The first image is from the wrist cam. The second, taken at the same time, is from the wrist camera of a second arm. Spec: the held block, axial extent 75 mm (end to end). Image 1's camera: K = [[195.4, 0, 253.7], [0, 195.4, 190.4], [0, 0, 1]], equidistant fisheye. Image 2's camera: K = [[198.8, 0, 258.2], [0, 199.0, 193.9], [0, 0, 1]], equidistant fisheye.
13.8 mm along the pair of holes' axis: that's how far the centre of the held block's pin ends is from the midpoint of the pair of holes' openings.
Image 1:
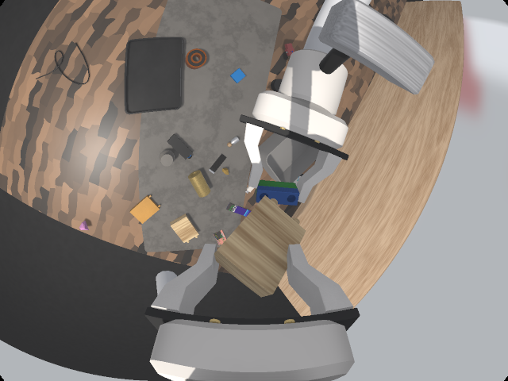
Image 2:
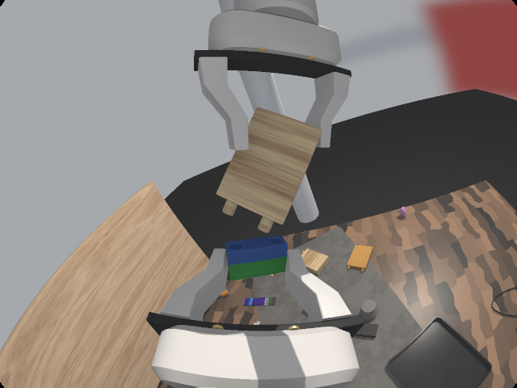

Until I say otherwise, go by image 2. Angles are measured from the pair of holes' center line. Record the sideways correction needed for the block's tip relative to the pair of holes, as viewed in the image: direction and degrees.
Right, 27°
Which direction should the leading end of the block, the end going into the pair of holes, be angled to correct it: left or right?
right
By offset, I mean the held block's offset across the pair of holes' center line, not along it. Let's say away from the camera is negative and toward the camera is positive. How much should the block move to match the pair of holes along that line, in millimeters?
+4.3 mm
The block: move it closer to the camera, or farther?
Closer
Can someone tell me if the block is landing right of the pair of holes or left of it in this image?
It's landing left of it.
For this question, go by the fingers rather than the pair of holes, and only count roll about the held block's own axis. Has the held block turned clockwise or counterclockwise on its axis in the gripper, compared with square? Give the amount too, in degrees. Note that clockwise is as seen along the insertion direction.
29° clockwise
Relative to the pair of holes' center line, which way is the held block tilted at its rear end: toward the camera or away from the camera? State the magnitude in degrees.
16° away
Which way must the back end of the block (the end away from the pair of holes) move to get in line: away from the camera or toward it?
Toward it
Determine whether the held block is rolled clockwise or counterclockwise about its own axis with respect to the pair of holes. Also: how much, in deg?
27° clockwise
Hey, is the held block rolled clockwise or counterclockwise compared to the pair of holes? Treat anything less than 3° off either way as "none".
Clockwise
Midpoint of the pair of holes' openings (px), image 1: [278, 198]
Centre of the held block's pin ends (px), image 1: [285, 211]
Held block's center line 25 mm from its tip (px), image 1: [273, 229]
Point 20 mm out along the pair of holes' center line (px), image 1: [280, 209]
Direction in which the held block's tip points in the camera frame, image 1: [0.49, -0.51, 0.71]
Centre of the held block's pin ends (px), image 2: [244, 222]
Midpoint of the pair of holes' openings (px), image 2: [255, 243]
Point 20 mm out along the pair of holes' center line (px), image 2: [254, 215]
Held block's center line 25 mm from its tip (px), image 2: [260, 187]
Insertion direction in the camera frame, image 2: [0.03, 0.96, 0.29]
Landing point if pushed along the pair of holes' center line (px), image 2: [245, 240]
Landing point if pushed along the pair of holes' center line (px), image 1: [283, 203]
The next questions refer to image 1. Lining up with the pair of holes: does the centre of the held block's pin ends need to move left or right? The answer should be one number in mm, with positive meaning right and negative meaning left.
-3.6
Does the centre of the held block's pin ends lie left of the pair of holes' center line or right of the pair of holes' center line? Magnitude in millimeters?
3.6 mm right
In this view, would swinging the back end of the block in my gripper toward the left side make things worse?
Yes
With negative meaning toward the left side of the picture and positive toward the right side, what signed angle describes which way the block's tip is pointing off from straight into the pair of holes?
+31°
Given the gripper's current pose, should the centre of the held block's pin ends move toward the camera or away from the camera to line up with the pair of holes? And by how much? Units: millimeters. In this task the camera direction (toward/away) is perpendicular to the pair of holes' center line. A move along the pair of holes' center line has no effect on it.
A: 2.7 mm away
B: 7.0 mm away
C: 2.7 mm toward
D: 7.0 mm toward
D
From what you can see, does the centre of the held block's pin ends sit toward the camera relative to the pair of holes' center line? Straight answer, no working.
No
